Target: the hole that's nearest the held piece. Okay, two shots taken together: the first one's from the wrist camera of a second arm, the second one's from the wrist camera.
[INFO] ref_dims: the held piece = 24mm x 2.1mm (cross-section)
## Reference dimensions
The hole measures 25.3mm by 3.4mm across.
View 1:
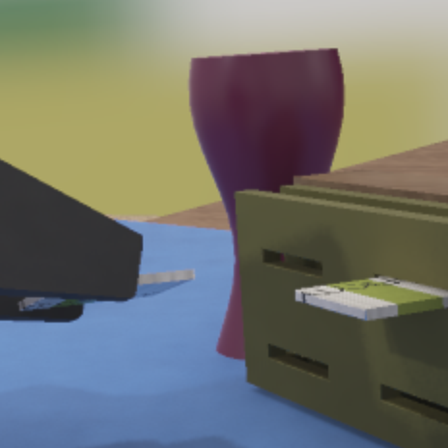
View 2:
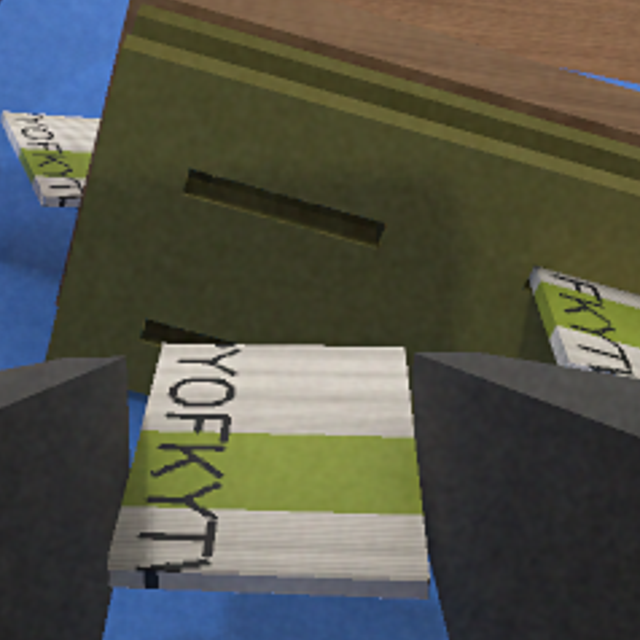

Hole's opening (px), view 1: [291, 263]
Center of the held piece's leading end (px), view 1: [172, 283]
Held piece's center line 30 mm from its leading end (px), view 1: [43, 296]
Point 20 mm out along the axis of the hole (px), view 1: [213, 274]
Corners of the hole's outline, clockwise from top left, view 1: [262, 249], [321, 262], [322, 277], [263, 263]
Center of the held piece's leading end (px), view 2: [282, 353]
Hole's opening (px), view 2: [284, 209]
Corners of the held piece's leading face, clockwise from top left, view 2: [163, 342], [404, 346], [403, 364], [164, 360]
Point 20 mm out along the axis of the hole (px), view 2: [280, 292]
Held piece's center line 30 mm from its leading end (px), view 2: [267, 565]
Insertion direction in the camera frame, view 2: [0.07, -0.45, 0.89]
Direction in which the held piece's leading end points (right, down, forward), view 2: [0.09, -0.42, 0.90]
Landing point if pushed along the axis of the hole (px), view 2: [288, 214]
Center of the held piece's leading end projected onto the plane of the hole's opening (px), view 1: [292, 266]

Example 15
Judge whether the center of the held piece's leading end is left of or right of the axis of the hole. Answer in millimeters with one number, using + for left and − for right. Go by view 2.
-0.5

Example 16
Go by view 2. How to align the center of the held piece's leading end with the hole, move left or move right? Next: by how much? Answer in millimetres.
Left, 0.5 mm

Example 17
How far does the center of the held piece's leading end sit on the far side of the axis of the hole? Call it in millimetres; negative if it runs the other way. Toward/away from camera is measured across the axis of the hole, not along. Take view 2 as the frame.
0.8

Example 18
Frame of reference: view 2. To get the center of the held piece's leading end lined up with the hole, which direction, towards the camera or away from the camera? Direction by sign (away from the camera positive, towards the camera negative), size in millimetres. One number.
-0.8

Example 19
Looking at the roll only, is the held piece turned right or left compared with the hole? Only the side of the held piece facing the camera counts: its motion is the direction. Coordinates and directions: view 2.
Left

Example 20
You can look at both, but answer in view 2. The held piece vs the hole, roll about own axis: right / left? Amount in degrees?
Left, 18°

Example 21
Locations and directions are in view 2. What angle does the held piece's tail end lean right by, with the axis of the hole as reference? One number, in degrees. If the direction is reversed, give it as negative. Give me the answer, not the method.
-1

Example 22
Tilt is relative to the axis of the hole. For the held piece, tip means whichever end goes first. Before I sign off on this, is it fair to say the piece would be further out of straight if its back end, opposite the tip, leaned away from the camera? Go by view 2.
No

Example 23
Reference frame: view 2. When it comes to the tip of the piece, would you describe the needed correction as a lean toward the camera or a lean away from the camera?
Toward

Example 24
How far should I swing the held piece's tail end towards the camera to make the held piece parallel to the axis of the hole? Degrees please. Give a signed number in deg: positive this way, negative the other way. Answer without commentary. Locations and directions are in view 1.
1

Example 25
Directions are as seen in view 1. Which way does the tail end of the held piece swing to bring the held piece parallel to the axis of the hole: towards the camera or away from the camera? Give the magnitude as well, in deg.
Towards, 1°
